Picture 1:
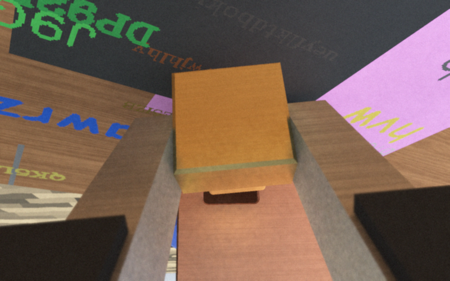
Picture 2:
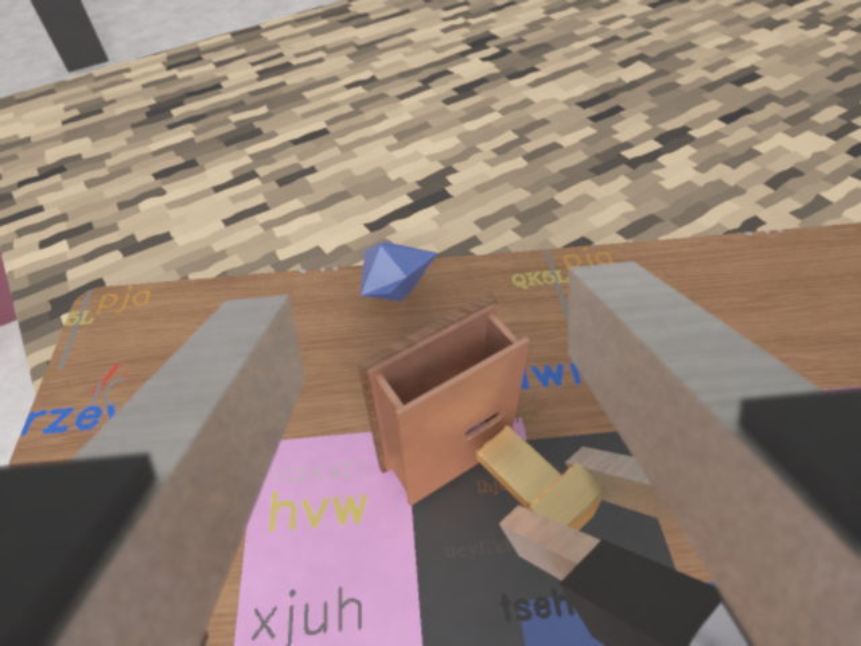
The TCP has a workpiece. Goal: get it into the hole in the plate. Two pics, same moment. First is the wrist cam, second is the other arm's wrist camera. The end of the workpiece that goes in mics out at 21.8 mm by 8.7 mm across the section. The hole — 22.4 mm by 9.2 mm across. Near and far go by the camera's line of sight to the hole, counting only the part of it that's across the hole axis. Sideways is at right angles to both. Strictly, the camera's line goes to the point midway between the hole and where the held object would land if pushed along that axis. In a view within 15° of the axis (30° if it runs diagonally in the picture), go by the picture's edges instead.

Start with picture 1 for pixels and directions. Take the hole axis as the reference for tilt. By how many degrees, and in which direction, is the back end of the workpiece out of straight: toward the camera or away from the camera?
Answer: 3°, toward the camera
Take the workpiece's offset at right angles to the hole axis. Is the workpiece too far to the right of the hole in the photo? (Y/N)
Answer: Y
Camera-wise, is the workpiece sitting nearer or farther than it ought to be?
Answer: farther
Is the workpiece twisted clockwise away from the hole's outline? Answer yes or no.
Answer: No
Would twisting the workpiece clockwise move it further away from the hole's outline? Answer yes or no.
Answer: No
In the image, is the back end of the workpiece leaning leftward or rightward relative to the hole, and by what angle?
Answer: Leftward, 7°
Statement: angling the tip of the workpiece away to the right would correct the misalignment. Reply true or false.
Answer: false
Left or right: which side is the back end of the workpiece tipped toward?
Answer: Left
